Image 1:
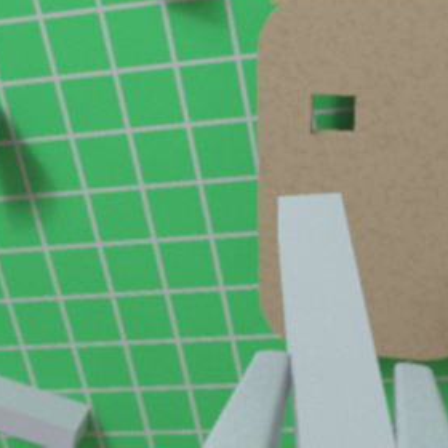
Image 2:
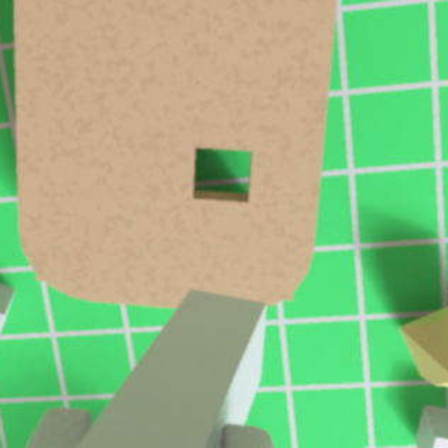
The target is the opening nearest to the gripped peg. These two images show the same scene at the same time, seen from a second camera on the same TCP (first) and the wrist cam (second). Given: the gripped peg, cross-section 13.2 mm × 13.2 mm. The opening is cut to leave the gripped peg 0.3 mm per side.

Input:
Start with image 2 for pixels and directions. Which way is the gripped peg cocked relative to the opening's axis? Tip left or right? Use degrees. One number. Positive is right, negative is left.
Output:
12

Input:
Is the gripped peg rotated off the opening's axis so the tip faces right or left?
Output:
Right

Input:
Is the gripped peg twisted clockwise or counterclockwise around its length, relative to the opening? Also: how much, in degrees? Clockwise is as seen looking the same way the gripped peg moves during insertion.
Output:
0°

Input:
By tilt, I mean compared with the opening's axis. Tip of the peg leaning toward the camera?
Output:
No

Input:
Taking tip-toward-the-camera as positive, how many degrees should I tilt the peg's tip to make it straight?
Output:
14 degrees
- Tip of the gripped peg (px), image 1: [308, 217]
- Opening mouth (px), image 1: [332, 115]
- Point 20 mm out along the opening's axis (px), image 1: [327, 140]
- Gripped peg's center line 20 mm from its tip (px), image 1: [319, 290]
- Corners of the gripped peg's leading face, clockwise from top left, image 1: [278, 196], [340, 192], [337, 238], [278, 242]
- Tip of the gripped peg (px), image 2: [225, 332]
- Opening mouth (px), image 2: [222, 175]
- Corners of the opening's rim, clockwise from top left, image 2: [195, 147], [252, 151], [248, 202], [192, 198]
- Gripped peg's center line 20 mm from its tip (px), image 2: [199, 383]
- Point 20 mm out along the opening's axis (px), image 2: [222, 214]
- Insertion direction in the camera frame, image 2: [0.12, -0.28, 0.95]
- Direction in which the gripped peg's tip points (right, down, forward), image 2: [0.33, -0.04, 0.94]
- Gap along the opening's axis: 63.0 mm
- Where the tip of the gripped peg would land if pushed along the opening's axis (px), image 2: [222, 175]
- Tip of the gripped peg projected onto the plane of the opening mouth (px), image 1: [332, 115]

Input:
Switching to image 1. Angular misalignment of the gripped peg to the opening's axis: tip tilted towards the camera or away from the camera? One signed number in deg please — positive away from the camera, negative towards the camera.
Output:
-10
